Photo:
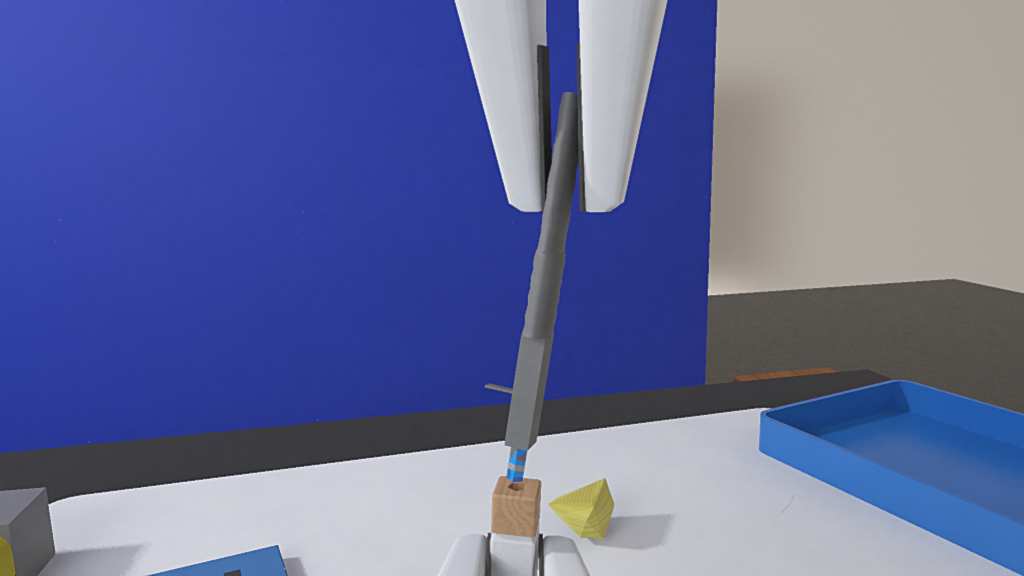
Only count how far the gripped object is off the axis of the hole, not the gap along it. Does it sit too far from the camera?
No.
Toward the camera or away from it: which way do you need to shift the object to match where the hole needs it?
Away
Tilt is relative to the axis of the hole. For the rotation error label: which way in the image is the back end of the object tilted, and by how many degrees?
Right, 7°
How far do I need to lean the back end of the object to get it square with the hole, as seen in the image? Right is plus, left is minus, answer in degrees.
-7°
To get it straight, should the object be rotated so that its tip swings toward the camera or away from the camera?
Away from the camera
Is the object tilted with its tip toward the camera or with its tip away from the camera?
It's tilted 5° with its tip toward the camera.
